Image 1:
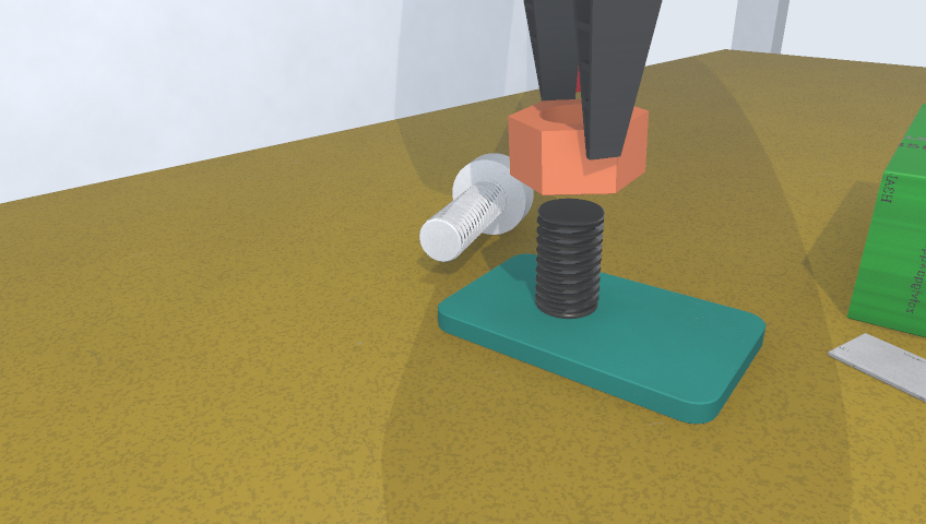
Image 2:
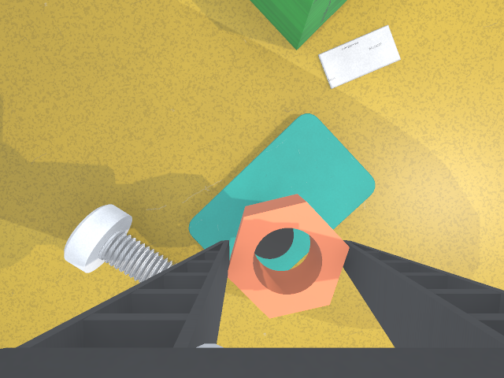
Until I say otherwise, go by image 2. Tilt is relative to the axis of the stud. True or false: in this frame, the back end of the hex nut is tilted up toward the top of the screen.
False

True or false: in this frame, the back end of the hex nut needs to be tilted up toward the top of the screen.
True

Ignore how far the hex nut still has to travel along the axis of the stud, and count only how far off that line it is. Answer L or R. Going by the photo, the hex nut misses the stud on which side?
R

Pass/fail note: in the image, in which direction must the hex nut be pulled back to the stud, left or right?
Left

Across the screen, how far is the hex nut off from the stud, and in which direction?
4.4 mm to the right
